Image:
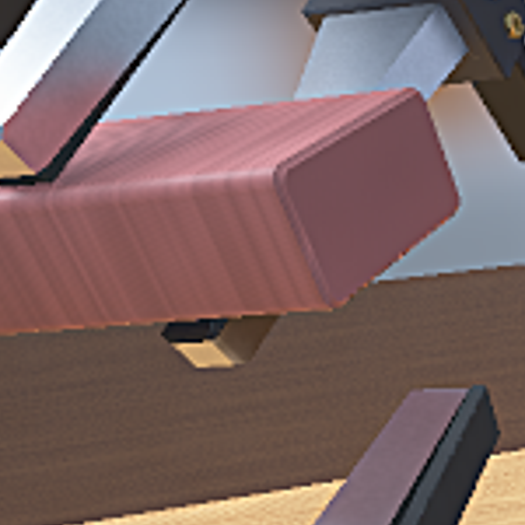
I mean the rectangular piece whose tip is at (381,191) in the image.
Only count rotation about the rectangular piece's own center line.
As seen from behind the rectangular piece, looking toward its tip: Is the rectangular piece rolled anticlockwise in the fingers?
Yes
